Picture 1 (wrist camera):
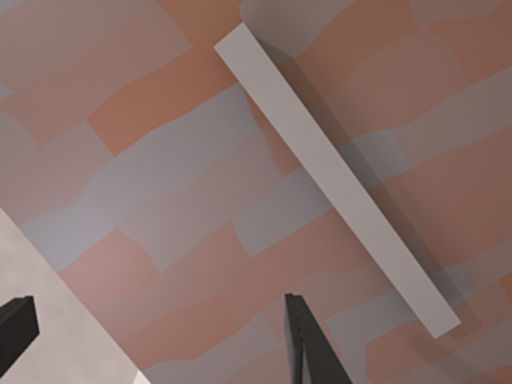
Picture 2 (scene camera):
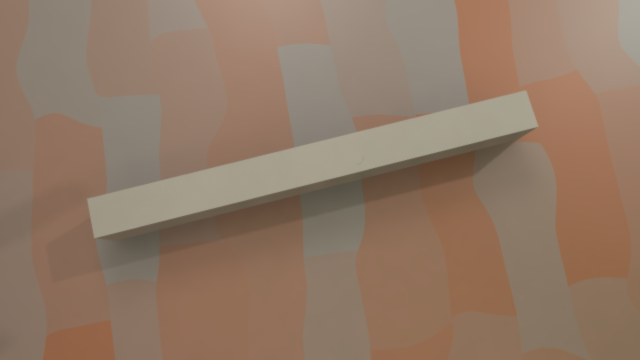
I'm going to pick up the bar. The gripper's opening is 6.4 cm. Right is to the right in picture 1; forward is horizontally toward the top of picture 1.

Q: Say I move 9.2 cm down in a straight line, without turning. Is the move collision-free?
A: Yes
